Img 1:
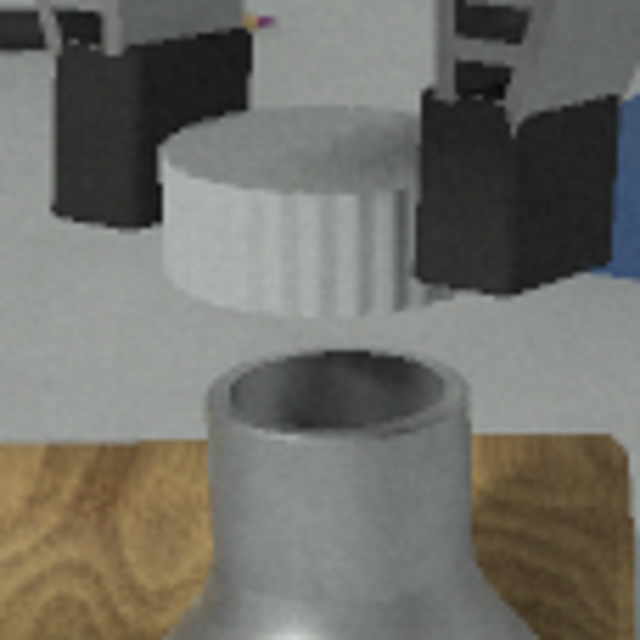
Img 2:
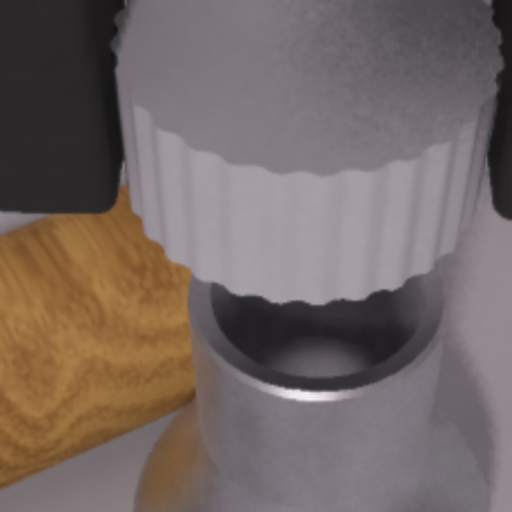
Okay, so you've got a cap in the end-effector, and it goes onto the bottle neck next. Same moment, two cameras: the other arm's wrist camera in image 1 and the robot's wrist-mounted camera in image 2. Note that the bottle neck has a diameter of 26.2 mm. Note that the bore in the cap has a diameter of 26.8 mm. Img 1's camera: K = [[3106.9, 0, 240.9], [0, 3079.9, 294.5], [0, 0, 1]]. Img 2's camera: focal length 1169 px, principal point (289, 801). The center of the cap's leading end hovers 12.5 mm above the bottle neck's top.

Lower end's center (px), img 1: (324, 265)
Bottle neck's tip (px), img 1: (337, 388)
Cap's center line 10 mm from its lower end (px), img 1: (324, 168)
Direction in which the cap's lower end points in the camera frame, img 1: [0.01, 0.95, 0.32]
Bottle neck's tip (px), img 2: (318, 293)
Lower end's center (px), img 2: (303, 175)
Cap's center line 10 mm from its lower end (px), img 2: (307, 65)
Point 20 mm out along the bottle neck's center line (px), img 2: (324, 105)
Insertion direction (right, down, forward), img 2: [0.00, 0.39, 0.92]
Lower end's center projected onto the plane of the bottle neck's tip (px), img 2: (301, 284)
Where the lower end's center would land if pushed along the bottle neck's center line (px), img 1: (328, 382)

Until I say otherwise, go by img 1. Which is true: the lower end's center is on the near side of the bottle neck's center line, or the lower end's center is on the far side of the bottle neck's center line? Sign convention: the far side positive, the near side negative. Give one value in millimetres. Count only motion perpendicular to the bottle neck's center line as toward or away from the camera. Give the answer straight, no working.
+2

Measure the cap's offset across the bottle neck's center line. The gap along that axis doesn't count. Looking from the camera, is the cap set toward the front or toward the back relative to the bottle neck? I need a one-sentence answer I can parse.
It is set toward the back.

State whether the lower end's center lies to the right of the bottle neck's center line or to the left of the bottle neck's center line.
Left

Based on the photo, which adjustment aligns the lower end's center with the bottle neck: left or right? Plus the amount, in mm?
1 mm right

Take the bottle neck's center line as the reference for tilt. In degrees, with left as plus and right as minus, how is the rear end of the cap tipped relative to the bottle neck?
-2°

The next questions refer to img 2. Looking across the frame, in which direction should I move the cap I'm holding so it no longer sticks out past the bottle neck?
To the right.

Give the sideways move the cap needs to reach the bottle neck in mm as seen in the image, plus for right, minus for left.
+2 mm

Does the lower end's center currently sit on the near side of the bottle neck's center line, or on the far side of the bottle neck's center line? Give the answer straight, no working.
Far side

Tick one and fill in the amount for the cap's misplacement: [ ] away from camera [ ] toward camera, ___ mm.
Away from camera, 1 mm
